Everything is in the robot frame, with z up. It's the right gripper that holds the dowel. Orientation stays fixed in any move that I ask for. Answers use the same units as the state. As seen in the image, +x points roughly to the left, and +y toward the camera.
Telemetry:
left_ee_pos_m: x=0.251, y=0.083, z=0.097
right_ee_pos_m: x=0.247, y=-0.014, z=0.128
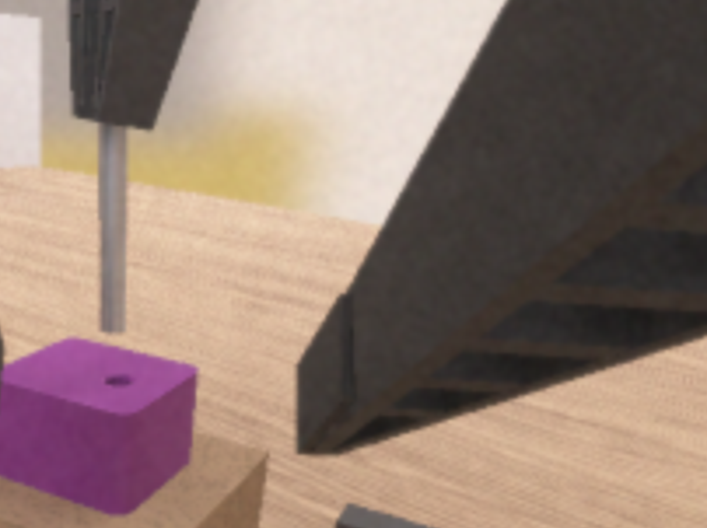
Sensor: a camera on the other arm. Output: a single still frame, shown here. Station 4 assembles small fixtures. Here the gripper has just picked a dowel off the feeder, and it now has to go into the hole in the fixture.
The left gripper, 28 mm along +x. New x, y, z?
x=0.279, y=0.083, z=0.097
